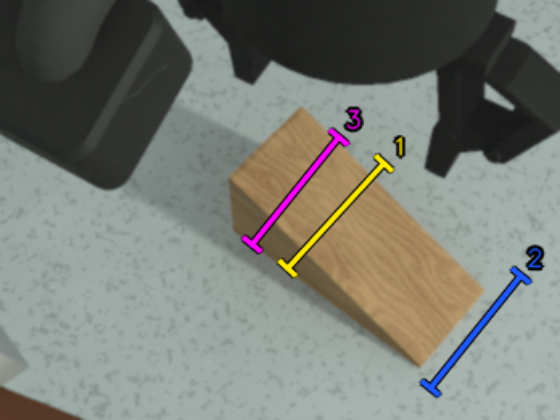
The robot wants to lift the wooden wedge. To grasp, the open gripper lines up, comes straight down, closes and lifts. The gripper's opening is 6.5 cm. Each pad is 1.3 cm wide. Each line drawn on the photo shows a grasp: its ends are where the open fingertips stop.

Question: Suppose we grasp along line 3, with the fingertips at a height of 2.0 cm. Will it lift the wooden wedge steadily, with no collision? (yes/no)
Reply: yes
